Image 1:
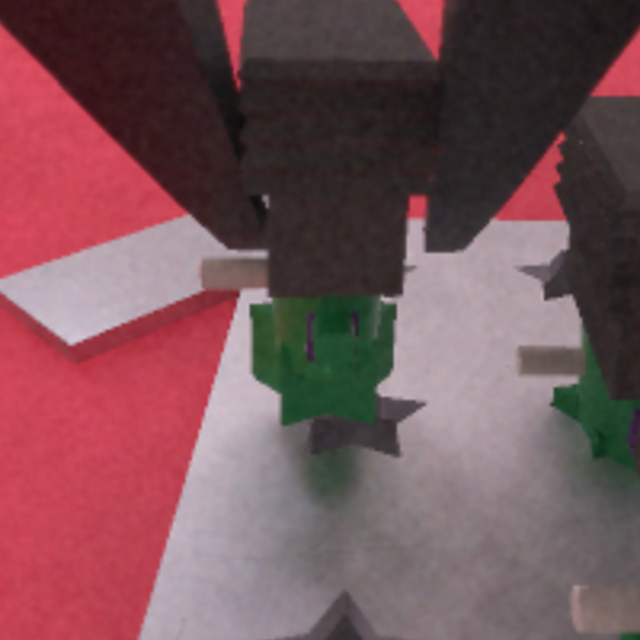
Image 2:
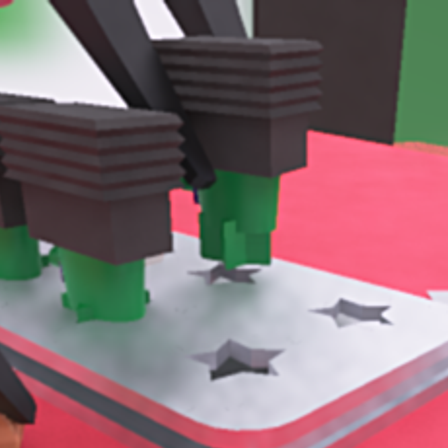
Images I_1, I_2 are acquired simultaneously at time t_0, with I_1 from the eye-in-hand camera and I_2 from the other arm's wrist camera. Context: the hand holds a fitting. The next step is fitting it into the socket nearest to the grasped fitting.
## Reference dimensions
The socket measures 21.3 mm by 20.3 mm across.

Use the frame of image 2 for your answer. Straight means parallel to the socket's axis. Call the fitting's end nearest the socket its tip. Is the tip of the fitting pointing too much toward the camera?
No
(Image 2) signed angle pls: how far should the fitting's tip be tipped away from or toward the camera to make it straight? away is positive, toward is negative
-2.3°
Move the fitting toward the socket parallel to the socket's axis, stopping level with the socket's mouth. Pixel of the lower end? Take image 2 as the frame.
[240, 272]
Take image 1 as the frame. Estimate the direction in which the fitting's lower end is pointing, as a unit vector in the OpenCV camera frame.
[-0.05, 0.88, 0.47]
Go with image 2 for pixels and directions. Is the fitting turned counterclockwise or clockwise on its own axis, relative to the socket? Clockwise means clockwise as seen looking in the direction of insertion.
counterclockwise
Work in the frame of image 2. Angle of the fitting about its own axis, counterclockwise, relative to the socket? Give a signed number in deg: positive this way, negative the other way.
6.9
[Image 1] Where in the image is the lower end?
[324, 390]
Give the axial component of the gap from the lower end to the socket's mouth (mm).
3.6
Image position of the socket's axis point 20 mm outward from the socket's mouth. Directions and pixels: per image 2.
[224, 195]
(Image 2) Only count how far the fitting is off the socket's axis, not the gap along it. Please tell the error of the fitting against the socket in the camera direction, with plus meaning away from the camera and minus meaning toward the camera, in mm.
+2.2 mm
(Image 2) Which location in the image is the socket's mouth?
[226, 274]
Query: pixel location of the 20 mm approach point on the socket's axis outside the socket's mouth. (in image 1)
[352, 291]
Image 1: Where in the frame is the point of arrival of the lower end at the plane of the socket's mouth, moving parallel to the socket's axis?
[324, 411]
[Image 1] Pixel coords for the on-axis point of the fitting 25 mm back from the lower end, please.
[327, 226]
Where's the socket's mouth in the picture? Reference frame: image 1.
[354, 416]
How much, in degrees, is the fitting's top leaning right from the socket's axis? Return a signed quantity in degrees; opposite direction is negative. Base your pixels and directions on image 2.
-1.2
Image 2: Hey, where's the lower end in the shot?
[239, 258]
